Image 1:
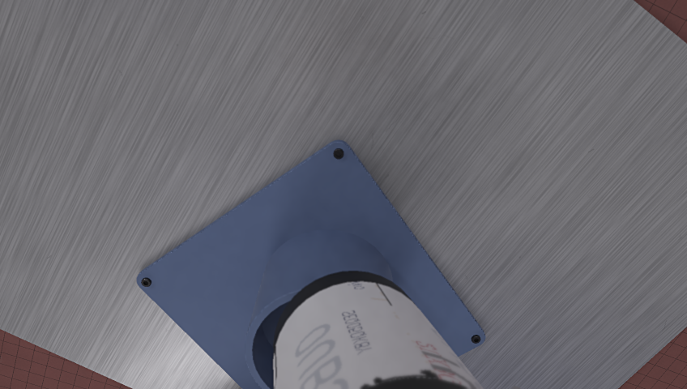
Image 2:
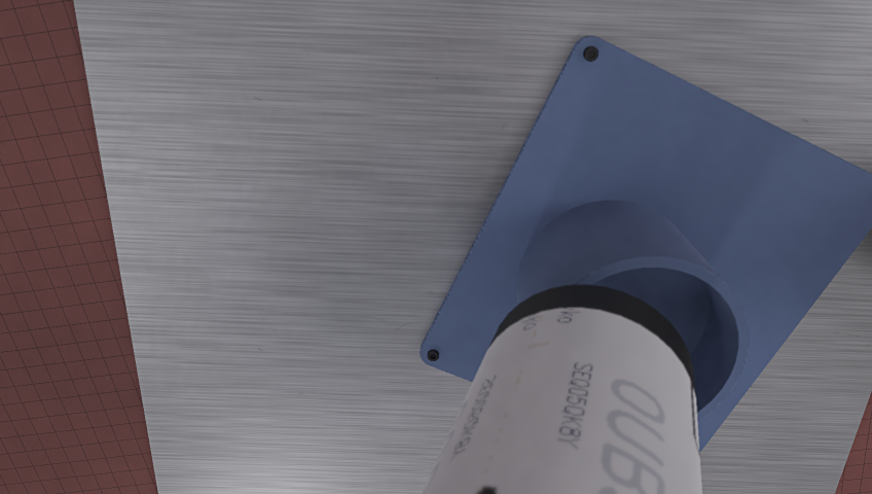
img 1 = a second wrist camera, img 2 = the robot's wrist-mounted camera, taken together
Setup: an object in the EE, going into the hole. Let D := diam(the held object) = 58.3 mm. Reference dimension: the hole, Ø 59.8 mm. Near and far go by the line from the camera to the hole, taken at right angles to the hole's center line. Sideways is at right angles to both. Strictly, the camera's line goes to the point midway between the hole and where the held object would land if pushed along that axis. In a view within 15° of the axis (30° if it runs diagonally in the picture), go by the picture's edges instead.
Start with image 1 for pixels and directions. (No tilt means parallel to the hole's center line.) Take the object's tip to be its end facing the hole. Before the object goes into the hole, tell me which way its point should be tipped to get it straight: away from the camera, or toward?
Toward
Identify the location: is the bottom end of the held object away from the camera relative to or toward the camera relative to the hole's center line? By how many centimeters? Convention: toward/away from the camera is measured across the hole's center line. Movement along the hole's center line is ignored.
toward, 1.6 cm
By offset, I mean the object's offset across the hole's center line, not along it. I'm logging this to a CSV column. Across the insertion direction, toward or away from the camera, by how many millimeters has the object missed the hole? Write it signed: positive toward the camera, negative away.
16
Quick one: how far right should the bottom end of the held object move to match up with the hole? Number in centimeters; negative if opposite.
-1.0
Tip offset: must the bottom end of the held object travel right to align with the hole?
no
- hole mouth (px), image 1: (323, 354)
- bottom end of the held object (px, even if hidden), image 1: (348, 341)
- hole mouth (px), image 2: (640, 355)
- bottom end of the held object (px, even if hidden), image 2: (587, 371)
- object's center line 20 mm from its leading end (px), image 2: (580, 412)
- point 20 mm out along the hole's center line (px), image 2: (660, 394)
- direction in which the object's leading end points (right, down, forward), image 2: [0.29, -0.39, 0.87]
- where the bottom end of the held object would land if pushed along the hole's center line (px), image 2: (580, 352)
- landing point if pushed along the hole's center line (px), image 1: (348, 324)
